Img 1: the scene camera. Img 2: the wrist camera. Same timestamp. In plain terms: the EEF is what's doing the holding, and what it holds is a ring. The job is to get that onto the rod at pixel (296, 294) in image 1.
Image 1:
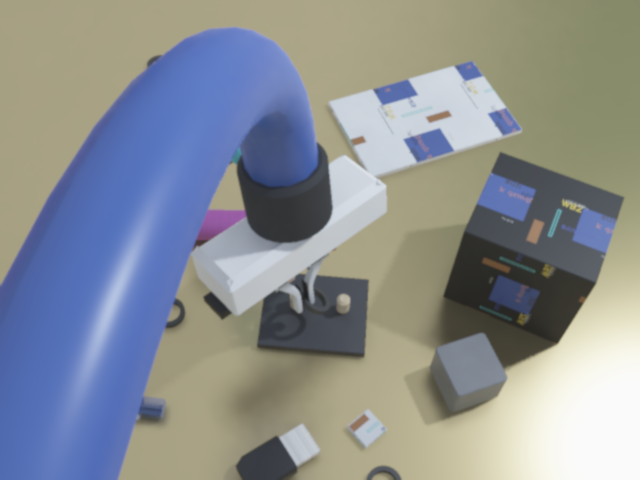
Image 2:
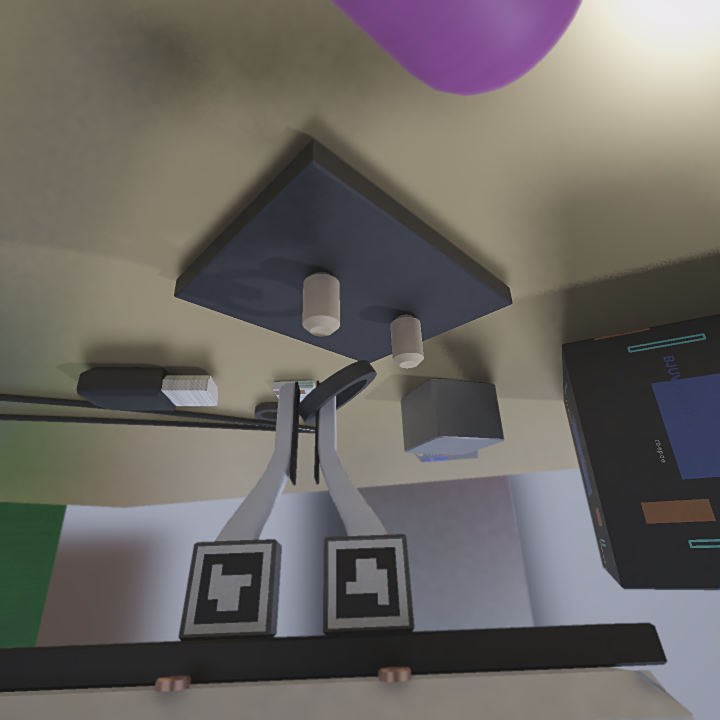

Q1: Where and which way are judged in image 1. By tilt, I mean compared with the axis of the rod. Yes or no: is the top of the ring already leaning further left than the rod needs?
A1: no

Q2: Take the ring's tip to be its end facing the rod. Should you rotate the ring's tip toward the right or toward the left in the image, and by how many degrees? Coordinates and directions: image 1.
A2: Toward the right, 29°

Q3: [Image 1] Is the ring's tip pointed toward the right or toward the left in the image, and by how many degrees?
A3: Toward the left, 29°

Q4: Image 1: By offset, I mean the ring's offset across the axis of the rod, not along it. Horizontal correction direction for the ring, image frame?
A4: left

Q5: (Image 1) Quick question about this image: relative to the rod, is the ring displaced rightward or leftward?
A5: It's displaced rightward.

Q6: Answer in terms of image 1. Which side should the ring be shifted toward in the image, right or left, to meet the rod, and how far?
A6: Left, 11.0 mm

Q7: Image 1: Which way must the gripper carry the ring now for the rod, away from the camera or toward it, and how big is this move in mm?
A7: Away from the camera, 10.2 mm.

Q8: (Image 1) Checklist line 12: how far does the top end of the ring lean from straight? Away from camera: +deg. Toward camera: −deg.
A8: 19°

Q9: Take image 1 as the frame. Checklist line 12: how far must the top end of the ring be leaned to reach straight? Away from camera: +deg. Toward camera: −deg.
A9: -19°

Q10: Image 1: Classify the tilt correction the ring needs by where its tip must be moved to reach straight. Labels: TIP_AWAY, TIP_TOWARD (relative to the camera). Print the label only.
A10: TIP_AWAY
